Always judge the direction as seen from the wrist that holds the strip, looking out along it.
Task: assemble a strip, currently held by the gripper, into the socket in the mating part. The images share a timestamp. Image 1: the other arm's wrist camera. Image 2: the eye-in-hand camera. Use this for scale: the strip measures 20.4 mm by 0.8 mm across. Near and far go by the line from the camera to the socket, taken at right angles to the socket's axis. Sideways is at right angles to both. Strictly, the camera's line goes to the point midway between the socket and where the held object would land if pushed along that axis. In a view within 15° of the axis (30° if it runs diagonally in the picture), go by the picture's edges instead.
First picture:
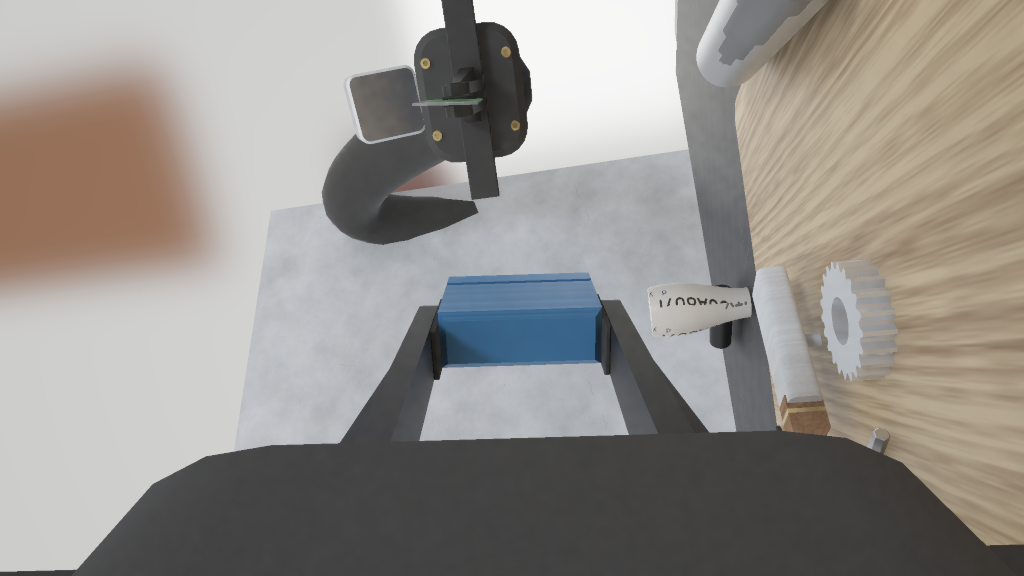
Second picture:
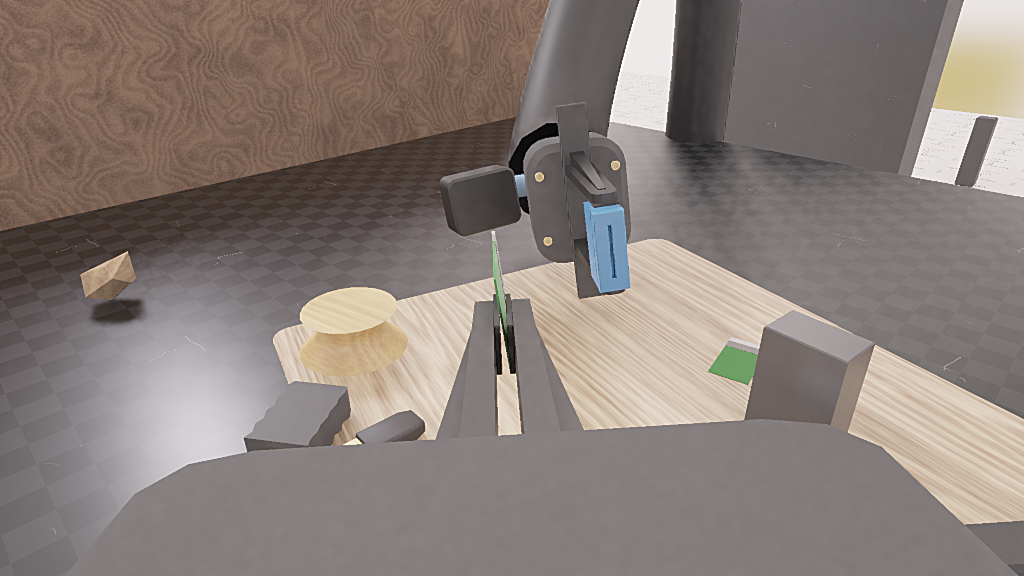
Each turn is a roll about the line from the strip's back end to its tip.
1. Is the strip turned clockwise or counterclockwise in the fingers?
Counterclockwise
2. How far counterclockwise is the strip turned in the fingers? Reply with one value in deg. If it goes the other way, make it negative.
6
